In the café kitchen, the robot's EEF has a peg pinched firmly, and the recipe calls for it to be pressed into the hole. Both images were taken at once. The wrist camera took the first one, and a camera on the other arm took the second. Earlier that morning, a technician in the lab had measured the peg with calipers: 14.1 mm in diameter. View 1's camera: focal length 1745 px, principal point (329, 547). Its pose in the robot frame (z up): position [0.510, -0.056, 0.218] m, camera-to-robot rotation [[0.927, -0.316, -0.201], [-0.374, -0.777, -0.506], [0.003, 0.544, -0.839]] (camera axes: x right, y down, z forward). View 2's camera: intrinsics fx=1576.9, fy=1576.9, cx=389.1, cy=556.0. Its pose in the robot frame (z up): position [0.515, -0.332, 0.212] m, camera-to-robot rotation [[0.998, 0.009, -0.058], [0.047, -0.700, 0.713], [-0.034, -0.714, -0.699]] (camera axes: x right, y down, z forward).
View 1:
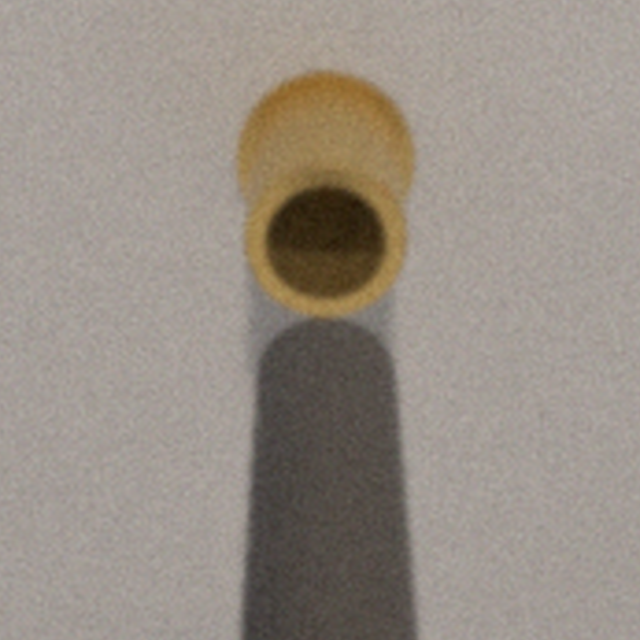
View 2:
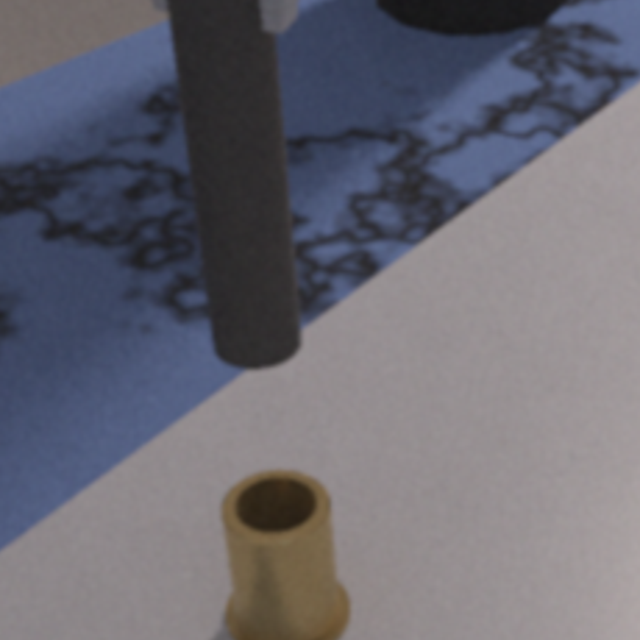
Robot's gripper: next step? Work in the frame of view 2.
It's lined up and straight, so guide it straight in.
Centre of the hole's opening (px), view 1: (325, 243)
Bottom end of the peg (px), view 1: (326, 380)
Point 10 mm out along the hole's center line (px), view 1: (326, 279)
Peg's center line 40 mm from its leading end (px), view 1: (328, 610)
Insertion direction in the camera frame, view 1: [0.00, -0.54, 0.84]
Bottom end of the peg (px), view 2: (257, 342)
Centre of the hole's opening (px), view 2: (275, 504)
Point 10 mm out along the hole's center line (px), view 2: (270, 460)
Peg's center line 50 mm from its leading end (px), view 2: (224, 44)
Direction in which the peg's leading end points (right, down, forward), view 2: [0.03, 0.71, 0.70]
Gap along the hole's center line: 34.7 mm
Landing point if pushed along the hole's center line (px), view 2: (276, 504)
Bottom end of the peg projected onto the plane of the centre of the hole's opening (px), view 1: (325, 242)
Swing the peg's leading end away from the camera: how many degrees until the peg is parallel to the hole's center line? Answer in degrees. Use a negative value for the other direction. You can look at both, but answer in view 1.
0
